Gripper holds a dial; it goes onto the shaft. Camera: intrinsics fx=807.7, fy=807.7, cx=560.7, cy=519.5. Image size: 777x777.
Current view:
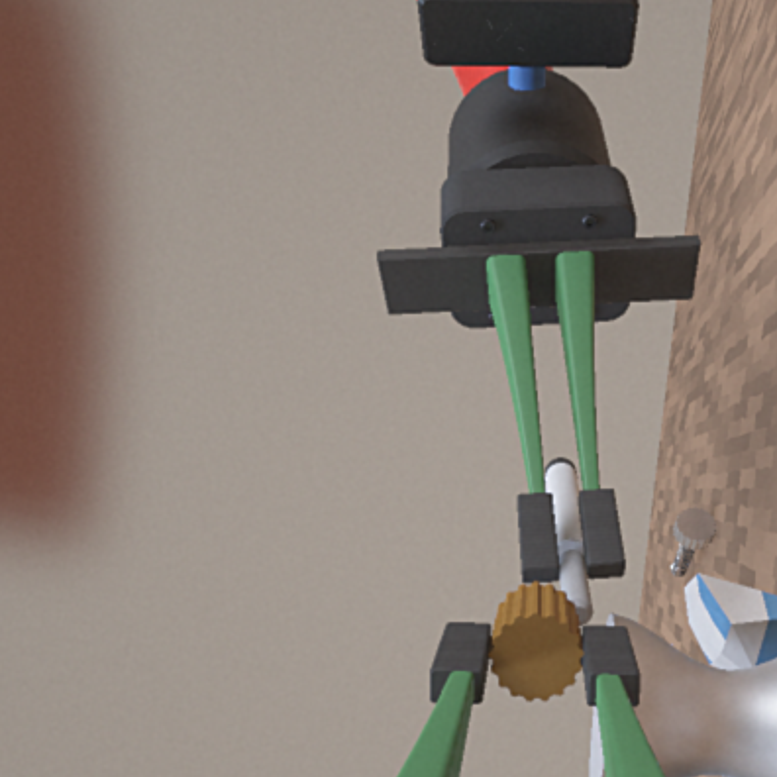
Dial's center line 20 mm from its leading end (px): [536, 655]
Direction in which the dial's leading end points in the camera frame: [-0.02, -0.22, 0.98]
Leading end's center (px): [537, 621]
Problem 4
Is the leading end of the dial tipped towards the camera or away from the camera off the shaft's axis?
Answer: Away
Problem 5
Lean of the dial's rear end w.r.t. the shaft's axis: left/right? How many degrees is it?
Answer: 0 degrees
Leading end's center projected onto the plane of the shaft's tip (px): [537, 617]
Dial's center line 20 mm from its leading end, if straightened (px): [537, 663]
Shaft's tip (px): [578, 614]
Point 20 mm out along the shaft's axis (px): [583, 655]
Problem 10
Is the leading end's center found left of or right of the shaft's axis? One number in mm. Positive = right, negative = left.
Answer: -9.5
